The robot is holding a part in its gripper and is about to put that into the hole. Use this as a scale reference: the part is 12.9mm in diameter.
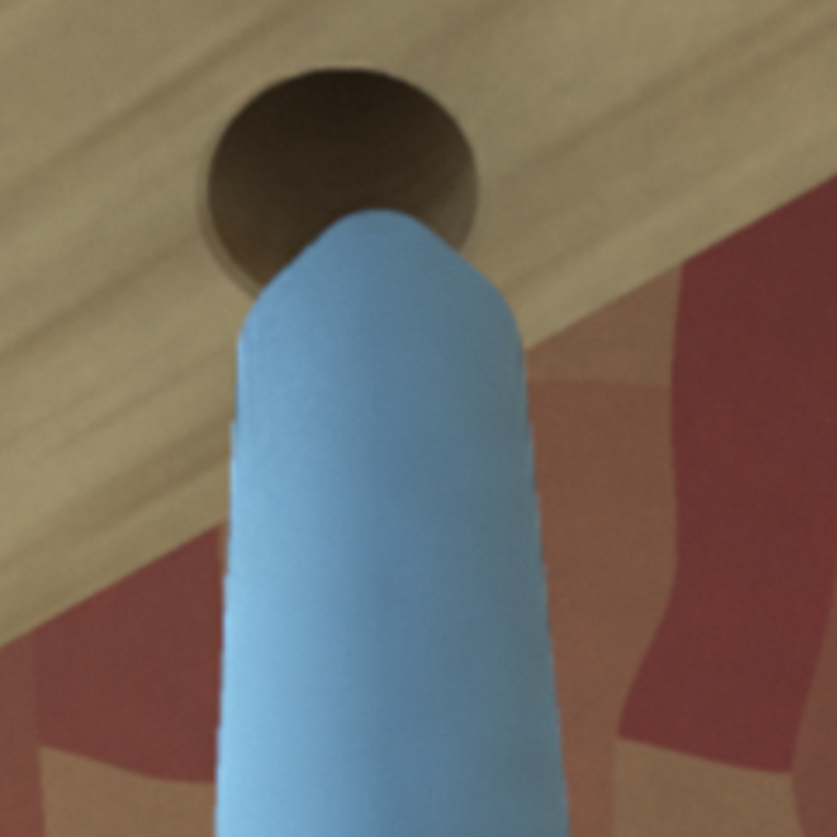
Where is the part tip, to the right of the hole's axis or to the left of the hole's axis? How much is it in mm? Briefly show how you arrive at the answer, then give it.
Leading end at (377, 271), hole at (343, 199)
Gap along the axis ≈ 4.7 mm
Pushed straight in, it lands at (376, 219)
Its miss has a component of 33.3 px to the right
Scale that way ≈ 20.66 px/mm
Offset = 33.3 / 20.66 = 1.6 mm
=> 1.6 mm right
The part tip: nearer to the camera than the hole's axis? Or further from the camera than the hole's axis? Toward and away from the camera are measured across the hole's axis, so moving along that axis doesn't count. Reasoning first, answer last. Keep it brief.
Leading end at (377, 271), hole at (343, 199)
Gap along the axis ≈ 4.7 mm
Pushed straight in, it lands at (376, 219)
Its miss has a component of 20.2 px further from the camera
Scale that way ≈ 18.41 px/mm
Offset = 20.2 / 18.41 = 1.1 mm
=> further
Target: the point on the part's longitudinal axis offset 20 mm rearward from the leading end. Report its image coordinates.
(384, 533)
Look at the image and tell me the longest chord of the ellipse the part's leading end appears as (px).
136
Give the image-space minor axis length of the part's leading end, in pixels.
118
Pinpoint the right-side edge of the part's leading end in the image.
(446, 270)
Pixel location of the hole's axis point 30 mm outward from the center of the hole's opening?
(344, 594)
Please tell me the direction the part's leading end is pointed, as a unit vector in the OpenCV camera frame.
[0.00, -0.71, 0.70]
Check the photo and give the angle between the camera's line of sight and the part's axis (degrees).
32
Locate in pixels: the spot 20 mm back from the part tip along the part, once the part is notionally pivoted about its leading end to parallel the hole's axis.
(383, 533)
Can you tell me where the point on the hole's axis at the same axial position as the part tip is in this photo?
(343, 251)
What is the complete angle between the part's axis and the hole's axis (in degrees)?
0
